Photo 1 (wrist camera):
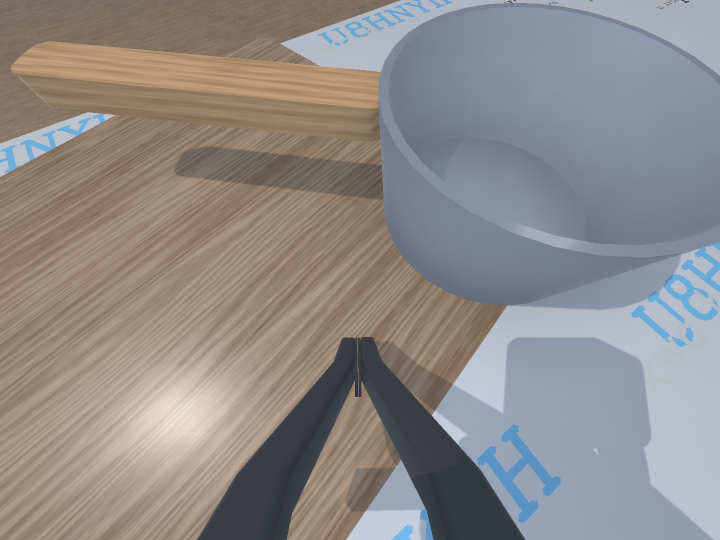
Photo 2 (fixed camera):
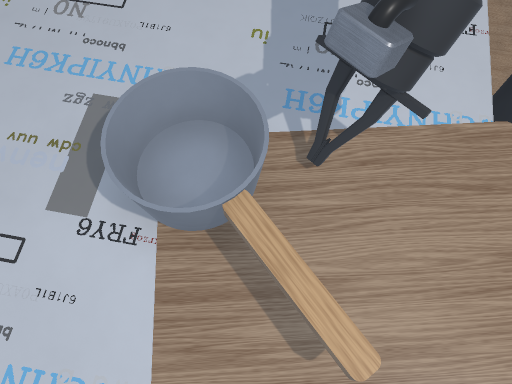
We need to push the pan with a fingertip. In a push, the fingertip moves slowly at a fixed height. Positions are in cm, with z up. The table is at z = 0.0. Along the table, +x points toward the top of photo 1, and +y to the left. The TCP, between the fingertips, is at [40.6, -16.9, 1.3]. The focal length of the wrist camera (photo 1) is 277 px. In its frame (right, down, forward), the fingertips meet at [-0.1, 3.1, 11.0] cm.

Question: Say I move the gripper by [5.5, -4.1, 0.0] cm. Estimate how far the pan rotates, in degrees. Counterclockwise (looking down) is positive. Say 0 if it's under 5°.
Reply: 0

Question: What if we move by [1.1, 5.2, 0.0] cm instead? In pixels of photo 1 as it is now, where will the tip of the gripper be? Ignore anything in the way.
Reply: [230, 320]

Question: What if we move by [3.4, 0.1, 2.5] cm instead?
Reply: [355, 242]

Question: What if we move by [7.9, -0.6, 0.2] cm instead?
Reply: [369, 188]

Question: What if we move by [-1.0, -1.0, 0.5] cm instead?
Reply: [384, 374]

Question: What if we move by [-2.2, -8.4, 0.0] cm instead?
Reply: [586, 410]

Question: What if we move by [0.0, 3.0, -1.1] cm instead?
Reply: [288, 352]
